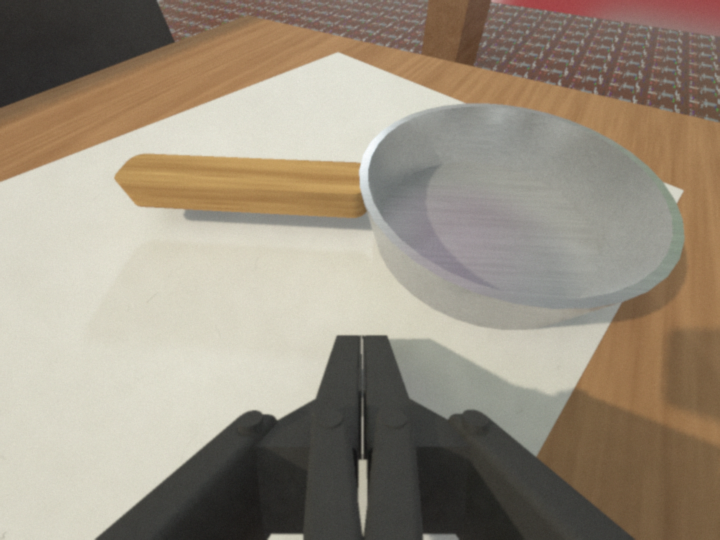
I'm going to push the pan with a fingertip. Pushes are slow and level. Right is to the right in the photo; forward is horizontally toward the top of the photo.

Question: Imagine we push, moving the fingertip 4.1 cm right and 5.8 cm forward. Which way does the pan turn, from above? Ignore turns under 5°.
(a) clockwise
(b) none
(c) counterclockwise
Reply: b

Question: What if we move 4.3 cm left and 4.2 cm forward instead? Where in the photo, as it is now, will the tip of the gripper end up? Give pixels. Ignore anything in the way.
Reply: (261, 263)

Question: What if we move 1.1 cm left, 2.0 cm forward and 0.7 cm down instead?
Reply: (334, 317)

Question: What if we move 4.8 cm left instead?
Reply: (223, 362)

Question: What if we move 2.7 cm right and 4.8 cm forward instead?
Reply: (423, 252)

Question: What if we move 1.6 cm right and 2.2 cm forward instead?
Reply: (402, 304)

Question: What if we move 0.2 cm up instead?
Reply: (362, 359)

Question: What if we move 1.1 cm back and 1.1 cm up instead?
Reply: (362, 388)
